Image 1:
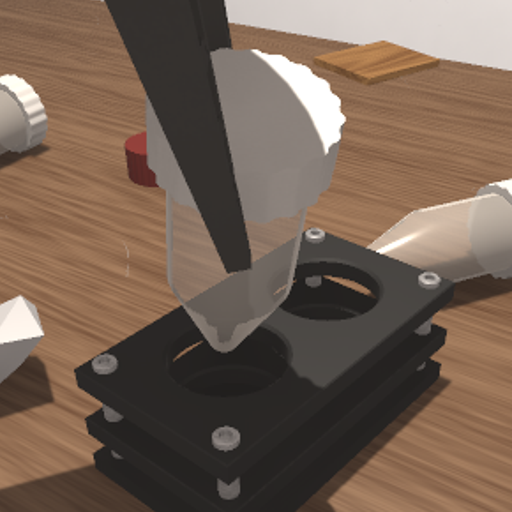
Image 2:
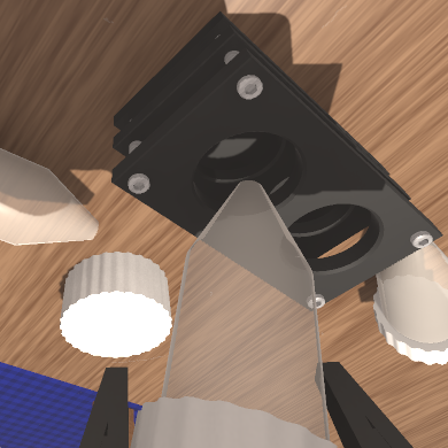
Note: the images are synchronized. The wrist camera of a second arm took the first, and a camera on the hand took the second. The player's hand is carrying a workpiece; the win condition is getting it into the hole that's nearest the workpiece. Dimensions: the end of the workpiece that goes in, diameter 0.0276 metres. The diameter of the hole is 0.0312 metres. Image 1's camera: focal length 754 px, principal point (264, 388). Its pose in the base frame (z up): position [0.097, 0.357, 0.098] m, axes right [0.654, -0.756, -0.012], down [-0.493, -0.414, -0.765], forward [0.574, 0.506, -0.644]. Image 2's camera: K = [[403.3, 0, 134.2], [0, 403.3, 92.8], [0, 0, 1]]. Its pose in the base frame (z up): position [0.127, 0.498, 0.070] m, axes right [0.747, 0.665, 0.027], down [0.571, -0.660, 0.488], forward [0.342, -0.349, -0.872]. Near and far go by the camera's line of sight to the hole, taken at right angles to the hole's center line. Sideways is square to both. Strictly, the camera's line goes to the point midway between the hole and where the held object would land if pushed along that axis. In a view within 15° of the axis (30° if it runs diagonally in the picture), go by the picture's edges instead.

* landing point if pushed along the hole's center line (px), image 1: (224, 357)
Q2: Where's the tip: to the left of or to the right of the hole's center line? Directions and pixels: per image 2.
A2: left
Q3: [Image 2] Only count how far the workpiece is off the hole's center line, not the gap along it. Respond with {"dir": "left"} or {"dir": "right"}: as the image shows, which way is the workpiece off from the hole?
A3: {"dir": "left"}
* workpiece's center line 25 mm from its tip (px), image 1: (230, 271)
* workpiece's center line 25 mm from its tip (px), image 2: (246, 272)
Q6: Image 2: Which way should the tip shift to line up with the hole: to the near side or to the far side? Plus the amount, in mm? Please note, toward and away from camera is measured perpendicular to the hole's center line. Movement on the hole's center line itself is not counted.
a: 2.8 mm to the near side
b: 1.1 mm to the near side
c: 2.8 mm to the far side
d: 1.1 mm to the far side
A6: d
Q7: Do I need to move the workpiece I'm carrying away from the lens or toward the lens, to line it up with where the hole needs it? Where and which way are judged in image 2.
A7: I need to move it away from the lens.
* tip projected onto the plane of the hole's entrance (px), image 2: (245, 176)
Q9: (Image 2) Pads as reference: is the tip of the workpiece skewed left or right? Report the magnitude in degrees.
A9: 16° right
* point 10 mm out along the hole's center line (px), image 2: (259, 204)
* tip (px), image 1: (223, 340)
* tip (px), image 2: (250, 189)
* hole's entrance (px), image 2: (248, 178)
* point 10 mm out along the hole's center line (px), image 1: (225, 321)
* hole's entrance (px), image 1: (227, 354)
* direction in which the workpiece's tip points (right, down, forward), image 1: [-0.10, 0.55, 0.83]
